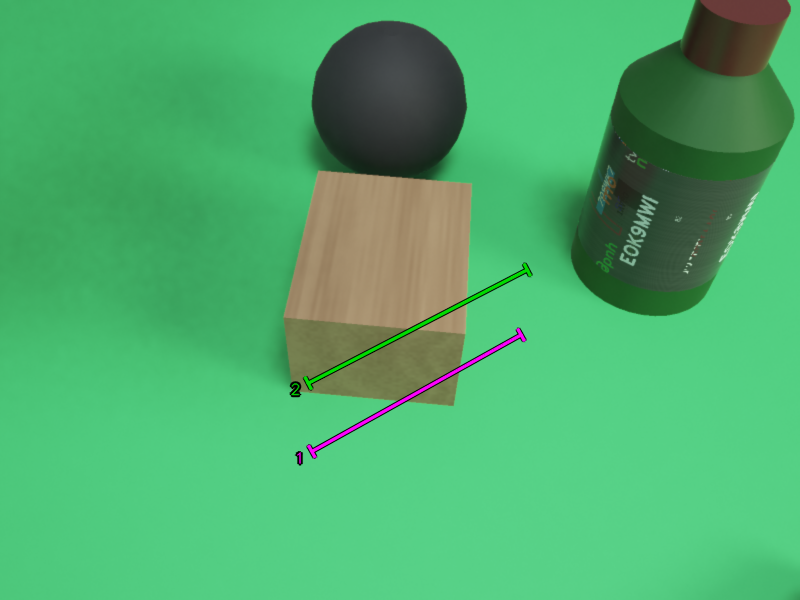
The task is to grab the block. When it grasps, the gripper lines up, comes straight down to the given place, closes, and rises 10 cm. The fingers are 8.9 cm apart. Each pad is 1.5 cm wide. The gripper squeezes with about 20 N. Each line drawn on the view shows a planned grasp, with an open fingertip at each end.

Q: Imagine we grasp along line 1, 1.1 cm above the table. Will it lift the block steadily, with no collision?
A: No.
